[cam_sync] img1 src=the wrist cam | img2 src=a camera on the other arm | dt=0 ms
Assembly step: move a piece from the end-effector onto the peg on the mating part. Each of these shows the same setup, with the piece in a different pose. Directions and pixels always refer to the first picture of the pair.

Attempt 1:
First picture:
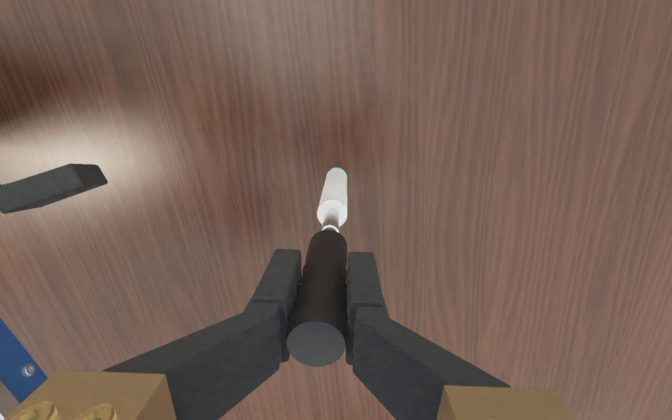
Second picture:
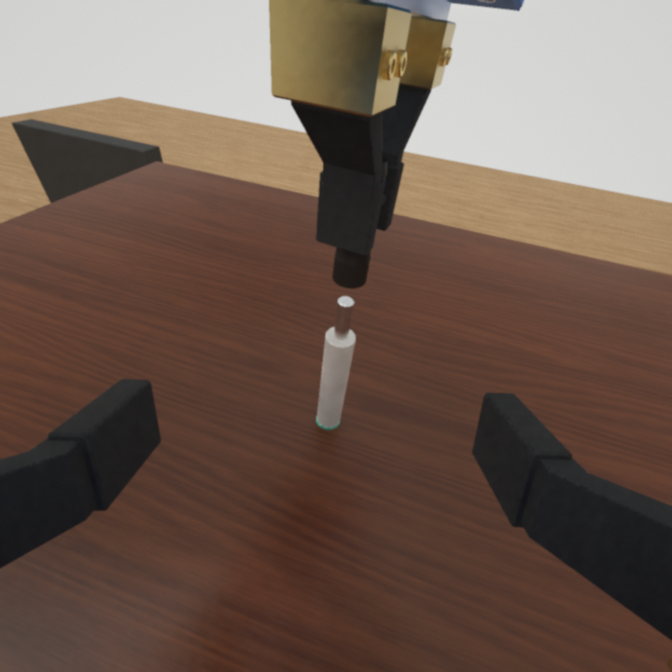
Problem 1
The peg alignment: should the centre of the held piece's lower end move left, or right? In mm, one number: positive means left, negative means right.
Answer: 0.0
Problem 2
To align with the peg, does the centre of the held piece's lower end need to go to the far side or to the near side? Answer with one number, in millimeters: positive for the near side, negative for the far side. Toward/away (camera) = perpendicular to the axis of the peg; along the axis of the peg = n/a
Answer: 0.0
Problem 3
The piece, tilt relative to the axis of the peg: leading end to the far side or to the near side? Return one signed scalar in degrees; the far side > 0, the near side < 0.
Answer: 0
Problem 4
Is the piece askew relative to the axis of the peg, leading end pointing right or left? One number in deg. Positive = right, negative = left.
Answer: 0
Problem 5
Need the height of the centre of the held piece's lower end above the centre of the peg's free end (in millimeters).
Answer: 11.7 mm

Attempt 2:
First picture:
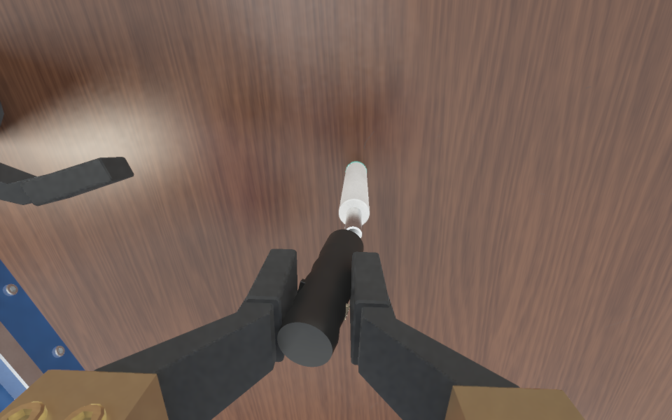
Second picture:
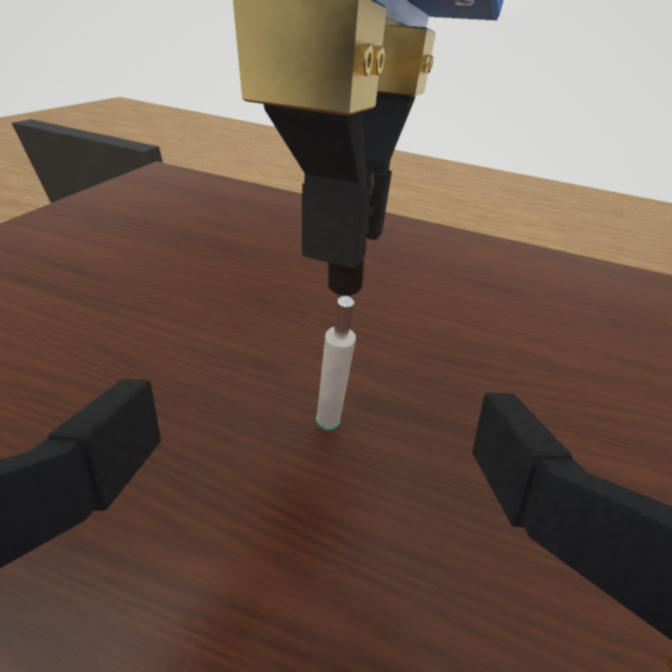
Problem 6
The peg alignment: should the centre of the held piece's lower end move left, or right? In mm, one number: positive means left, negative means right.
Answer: -2.9
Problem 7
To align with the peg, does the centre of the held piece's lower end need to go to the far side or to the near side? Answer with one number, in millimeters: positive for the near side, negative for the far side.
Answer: -0.6
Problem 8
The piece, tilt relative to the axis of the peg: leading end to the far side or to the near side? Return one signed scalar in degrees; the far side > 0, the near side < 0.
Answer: 1
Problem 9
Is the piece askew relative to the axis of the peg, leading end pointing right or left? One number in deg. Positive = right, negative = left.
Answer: 9
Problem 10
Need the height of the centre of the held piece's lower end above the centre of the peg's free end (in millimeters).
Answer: 10.5 mm

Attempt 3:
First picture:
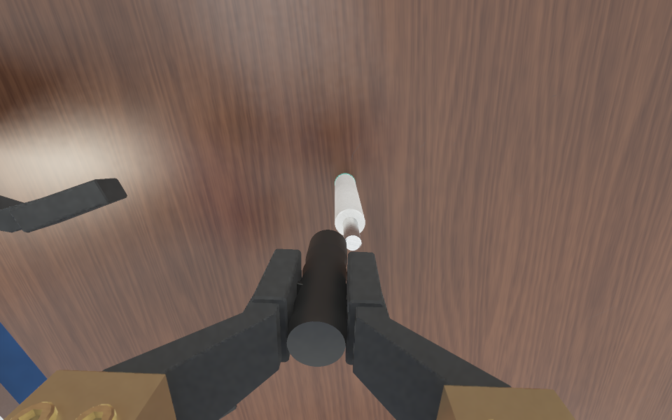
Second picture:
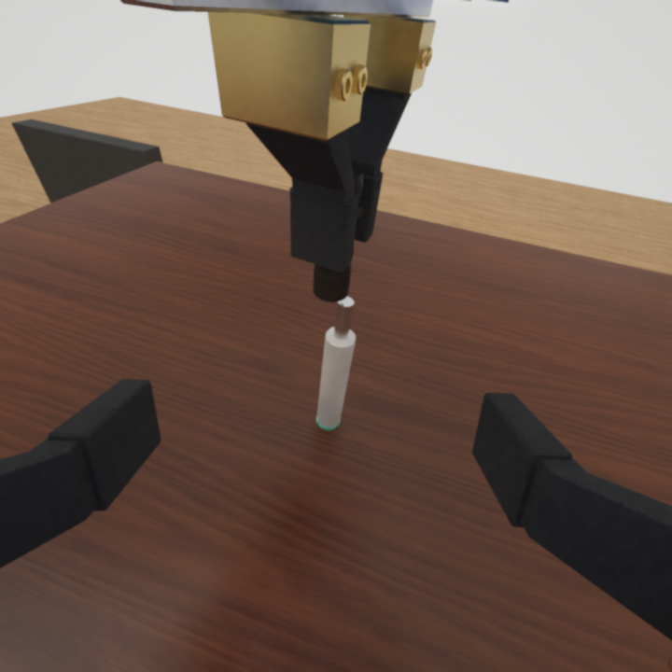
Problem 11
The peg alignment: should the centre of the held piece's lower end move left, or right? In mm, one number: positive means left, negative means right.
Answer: -10.2
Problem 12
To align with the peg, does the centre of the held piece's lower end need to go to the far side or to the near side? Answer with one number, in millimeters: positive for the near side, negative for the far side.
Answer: -4.7
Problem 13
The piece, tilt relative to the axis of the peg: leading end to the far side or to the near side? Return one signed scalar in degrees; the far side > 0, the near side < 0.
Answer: 0
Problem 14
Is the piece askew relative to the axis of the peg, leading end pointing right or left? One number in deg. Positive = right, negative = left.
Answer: 2
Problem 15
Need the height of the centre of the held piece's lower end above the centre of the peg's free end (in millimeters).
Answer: 10.2 mm

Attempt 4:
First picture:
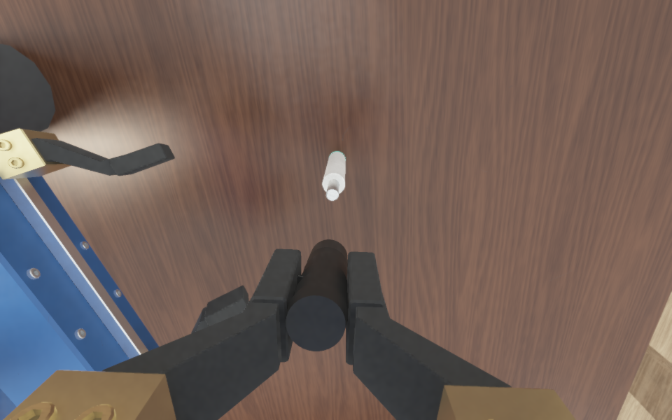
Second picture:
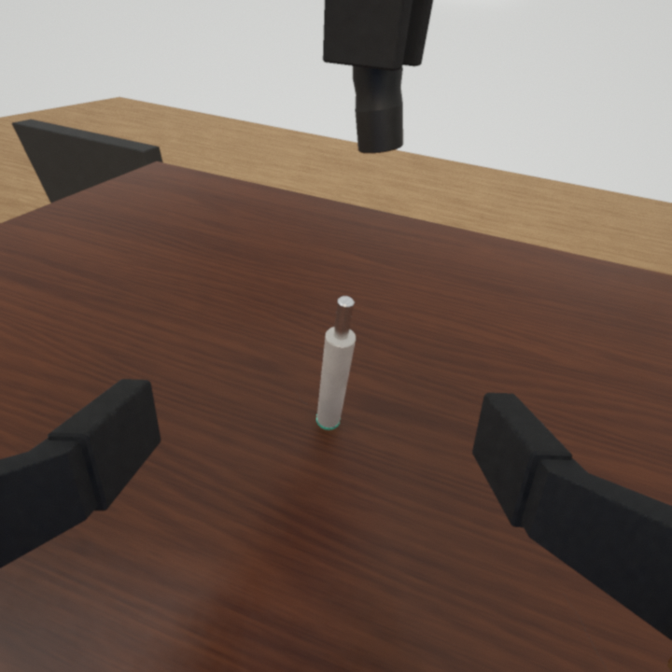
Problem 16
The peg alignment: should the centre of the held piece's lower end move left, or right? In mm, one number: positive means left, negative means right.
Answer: 2.0
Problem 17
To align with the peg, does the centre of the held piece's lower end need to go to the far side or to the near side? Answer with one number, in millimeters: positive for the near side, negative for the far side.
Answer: 3.3
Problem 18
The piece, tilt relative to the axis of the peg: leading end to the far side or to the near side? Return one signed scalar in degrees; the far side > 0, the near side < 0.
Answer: 14
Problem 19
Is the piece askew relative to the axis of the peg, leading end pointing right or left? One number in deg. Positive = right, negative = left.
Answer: 2
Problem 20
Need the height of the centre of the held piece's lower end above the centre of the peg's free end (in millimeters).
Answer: 63.4 mm

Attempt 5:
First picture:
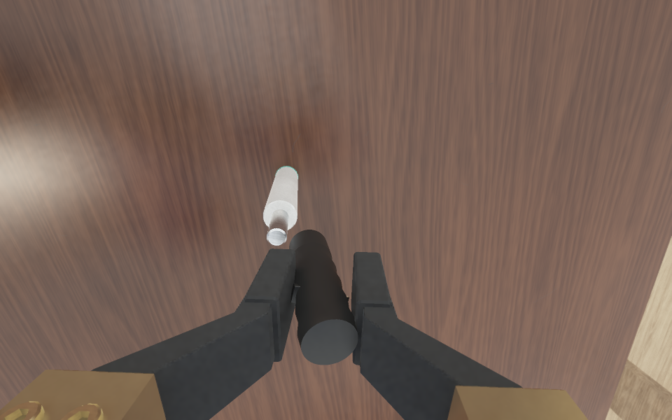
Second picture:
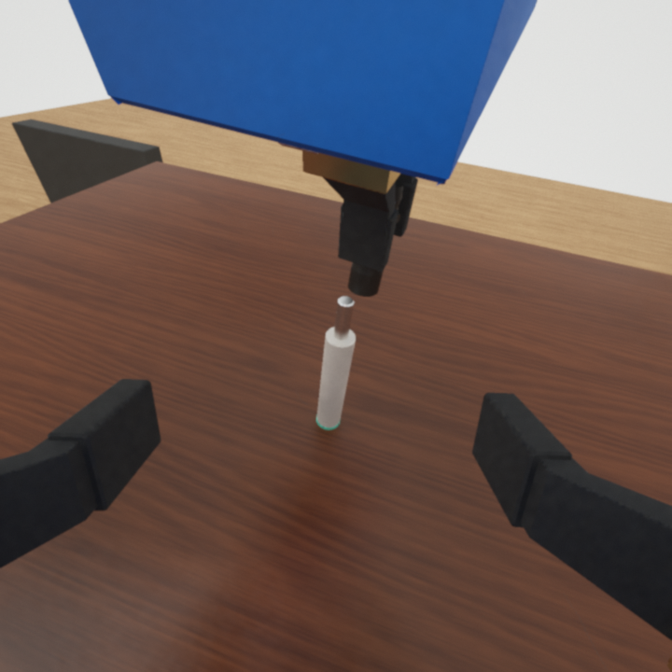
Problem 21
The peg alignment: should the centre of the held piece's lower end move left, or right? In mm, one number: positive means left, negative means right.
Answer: 12.2
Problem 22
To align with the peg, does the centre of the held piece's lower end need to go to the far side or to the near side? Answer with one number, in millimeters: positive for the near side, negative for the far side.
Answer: 3.0
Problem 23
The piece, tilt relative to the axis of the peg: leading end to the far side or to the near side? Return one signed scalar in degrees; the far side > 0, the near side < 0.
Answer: 0
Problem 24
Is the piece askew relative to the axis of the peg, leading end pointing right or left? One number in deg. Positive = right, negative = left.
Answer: -4
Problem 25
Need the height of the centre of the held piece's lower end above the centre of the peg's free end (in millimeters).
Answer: 0.7 mm
